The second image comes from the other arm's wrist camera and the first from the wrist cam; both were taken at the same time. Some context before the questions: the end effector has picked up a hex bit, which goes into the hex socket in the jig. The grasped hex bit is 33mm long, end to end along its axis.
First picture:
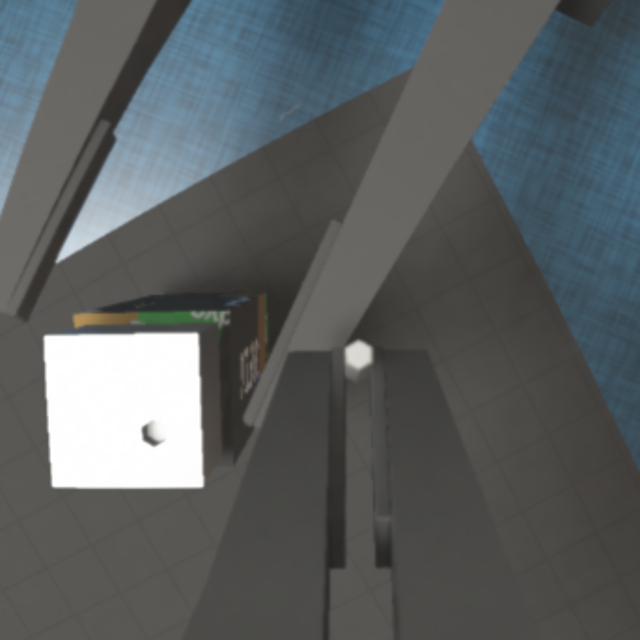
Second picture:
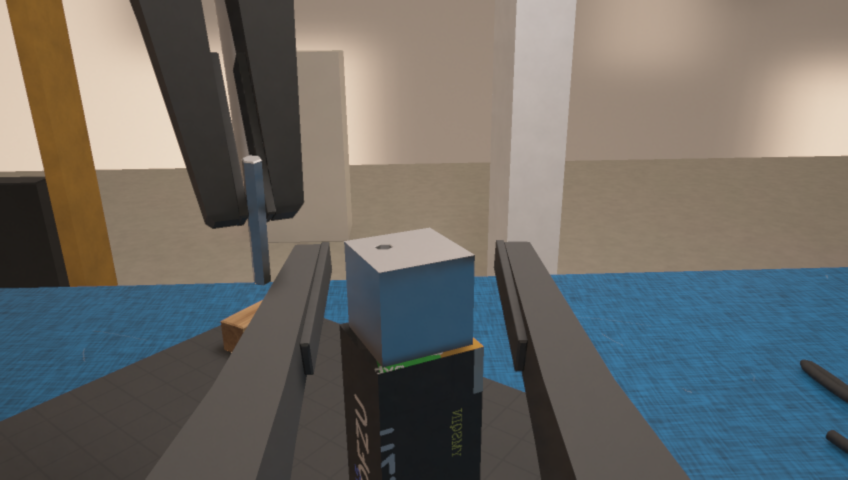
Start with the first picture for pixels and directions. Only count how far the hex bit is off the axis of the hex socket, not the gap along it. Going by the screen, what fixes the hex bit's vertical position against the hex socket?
Bring it lower
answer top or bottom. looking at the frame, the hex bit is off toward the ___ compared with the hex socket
top
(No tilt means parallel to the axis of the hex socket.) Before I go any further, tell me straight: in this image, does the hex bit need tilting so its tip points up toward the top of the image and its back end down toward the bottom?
Yes
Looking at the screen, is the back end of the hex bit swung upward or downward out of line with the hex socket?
upward
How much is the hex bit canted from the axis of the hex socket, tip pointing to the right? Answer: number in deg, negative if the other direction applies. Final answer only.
-1
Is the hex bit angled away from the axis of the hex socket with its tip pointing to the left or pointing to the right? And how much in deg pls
1° left
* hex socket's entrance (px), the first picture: (153, 433)
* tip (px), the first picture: (356, 370)
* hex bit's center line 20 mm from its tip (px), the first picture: (357, 361)
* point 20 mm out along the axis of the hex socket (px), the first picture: (130, 455)
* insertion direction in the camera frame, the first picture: [-0.01, -0.11, 0.99]
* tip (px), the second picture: (262, 281)
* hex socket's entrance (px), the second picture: (383, 246)
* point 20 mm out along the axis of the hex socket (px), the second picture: (381, 180)
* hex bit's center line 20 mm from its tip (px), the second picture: (256, 210)
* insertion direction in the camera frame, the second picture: [0.01, 0.94, 0.33]
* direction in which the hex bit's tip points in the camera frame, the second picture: [-0.06, 0.87, 0.50]
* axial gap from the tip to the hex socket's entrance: 1 mm
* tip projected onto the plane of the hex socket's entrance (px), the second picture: (262, 283)
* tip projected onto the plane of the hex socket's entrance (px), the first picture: (356, 369)
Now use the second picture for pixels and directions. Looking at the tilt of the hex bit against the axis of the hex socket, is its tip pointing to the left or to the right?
left
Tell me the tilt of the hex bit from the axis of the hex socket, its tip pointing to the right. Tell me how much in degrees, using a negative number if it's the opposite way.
-2
